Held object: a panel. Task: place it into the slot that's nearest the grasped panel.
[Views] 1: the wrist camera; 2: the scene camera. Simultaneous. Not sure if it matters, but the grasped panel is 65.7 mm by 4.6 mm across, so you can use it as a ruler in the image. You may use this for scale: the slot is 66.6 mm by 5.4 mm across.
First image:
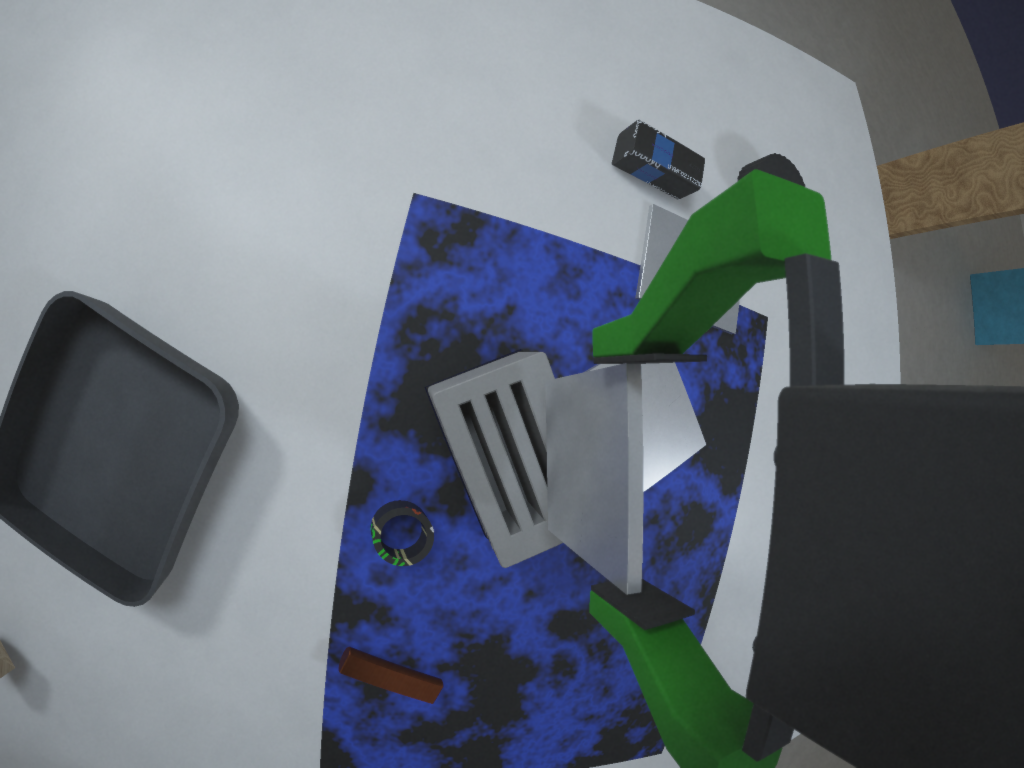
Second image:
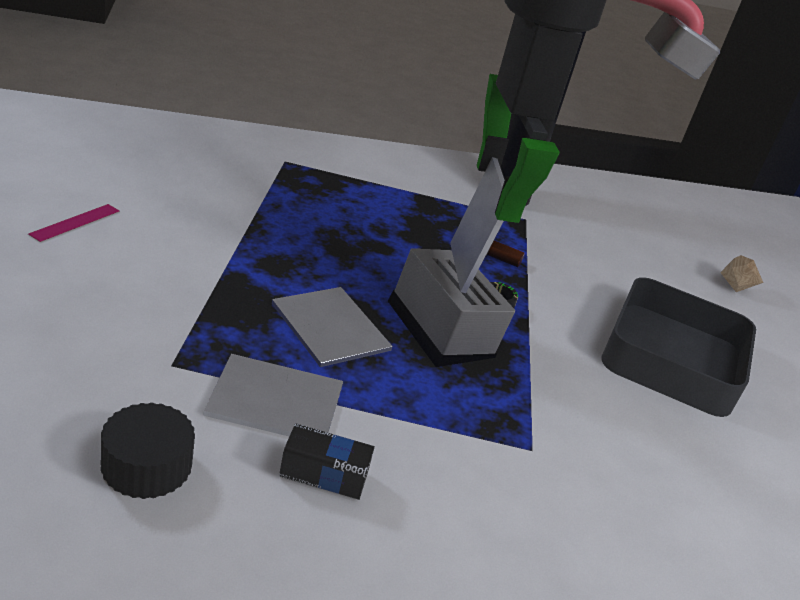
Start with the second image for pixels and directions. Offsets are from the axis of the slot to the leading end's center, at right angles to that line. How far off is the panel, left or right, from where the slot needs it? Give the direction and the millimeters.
1.6 mm left
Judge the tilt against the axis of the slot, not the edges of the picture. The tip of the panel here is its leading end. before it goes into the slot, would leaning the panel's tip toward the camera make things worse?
no
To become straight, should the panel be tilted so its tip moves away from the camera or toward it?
It should be tilted so its tip moves toward the camera.
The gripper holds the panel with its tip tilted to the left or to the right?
The tip is tilted to the left.
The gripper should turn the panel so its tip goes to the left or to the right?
So the tip goes to the right.
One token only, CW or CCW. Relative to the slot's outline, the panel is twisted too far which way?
CW
